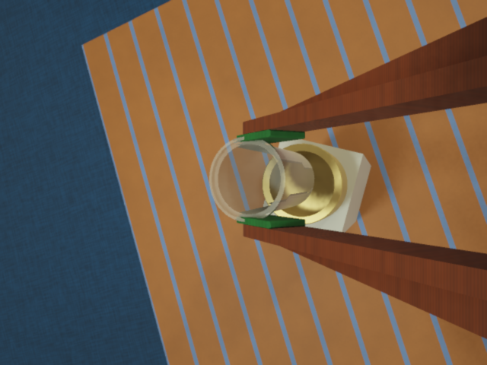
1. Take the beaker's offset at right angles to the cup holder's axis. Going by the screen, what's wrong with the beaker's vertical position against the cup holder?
It's high
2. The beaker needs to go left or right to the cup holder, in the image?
Right
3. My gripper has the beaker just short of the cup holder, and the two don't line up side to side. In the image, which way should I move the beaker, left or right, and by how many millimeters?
Right, 3.5 mm
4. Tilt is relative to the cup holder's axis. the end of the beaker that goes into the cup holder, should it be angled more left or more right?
left
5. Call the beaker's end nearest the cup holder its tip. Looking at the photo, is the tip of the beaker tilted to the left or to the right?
To the right.
